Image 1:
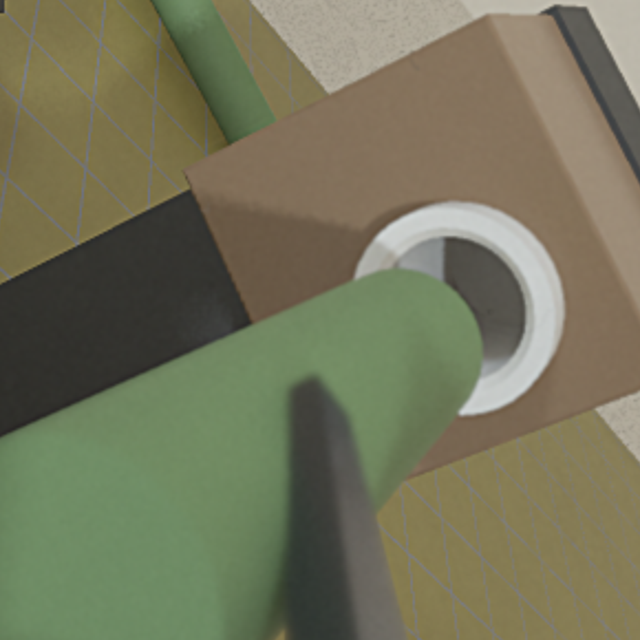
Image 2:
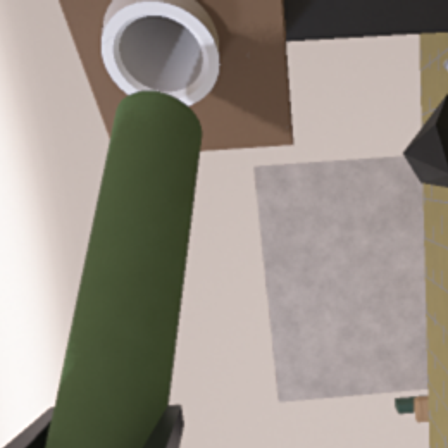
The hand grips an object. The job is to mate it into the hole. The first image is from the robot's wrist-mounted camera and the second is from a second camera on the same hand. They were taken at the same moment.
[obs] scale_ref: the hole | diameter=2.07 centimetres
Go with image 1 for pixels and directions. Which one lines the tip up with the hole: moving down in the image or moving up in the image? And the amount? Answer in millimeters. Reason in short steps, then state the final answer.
Tip at x=400, y=349, hole at x=450, y=311
Gap along the axis ≈ 25.4 mm
Pushed straight in, it lands at x=449, y=310
Its miss has a component of 0.2 px up in the image
Scale that way ≈ 7.12 px/mm
Offset = 0.2 / 7.12 = 0.0 mm
Answer: 0.0 mm
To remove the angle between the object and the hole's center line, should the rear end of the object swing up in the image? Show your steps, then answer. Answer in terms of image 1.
Tip at x=400, y=349
50 mm back along its center line: x=292, y=432
If it were straight, that would be at x=252, y=467
The difference has a component of 39.6 px up in the image
At about 11.05 px/mm, that's 39.6 / 11.05 = 3.6 mm
Its rear end leans asin(3.6 / 50) = 4° that way, so its tip points down in the image
Answer: No
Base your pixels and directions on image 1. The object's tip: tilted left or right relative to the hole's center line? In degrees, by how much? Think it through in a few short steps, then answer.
Tip at x=400, y=349
50 mm back along its center line: x=292, y=432
If it were straight, that would be at x=252, y=467
The difference has a component of 39.8 px right
At about 10.47 px/mm, that's 39.8 / 10.47 = 3.8 mm
Its rear end leans asin(3.8 / 50) = 4° that way, so its tip points left
Answer: Left, 4°
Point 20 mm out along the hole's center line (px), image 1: x=412, y=340
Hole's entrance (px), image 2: x=161, y=59
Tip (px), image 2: x=159, y=127
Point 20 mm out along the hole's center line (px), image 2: x=159, y=111
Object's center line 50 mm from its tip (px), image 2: x=130, y=301
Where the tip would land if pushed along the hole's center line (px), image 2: x=161, y=59
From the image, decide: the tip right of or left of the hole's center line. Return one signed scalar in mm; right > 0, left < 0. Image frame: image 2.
0.0
